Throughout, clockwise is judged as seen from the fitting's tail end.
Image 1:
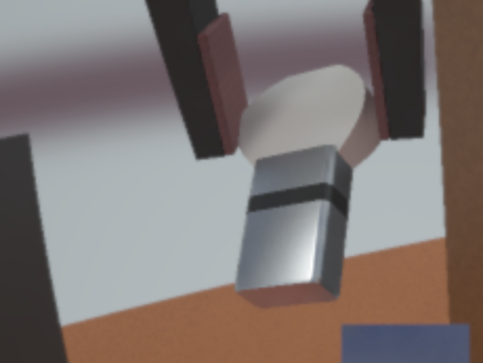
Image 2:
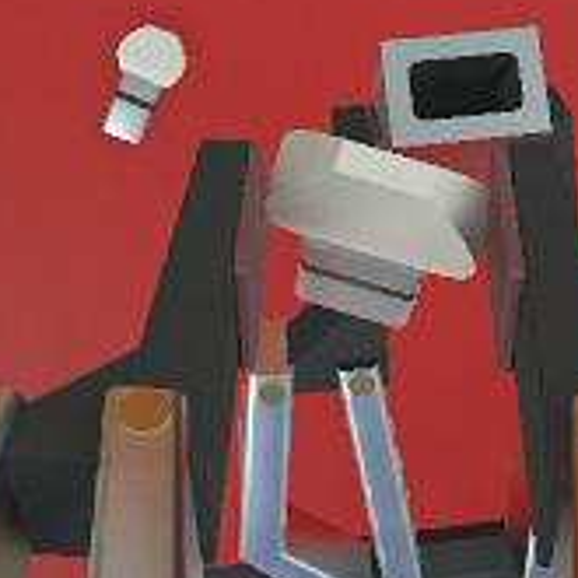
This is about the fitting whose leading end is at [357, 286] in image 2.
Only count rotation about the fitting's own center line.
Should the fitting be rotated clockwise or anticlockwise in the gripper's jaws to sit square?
Anticlockwise

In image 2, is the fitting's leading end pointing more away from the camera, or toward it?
Away
